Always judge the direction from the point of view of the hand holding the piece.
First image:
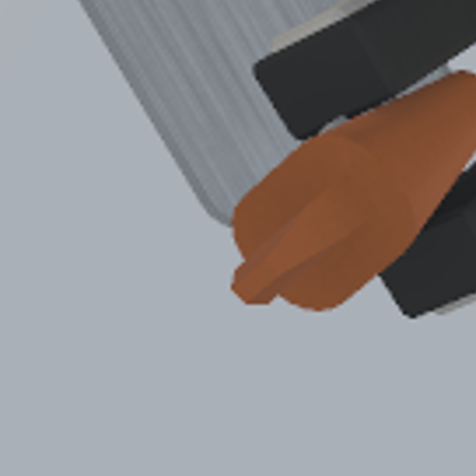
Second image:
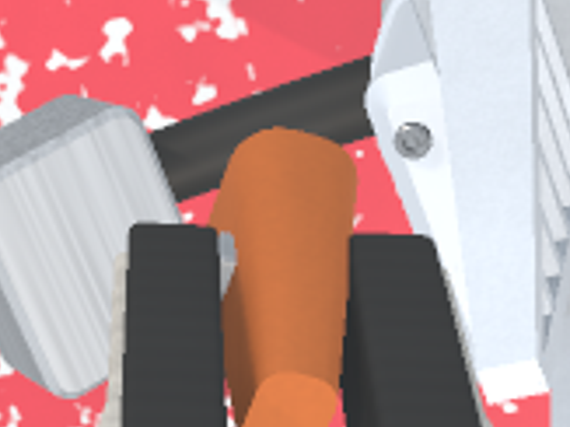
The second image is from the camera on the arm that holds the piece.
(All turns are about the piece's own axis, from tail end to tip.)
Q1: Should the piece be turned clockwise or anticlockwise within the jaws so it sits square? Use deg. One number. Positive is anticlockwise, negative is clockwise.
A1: +13

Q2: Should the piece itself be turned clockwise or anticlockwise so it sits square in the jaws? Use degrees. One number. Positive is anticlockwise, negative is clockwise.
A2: +13

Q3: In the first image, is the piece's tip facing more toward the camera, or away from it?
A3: toward
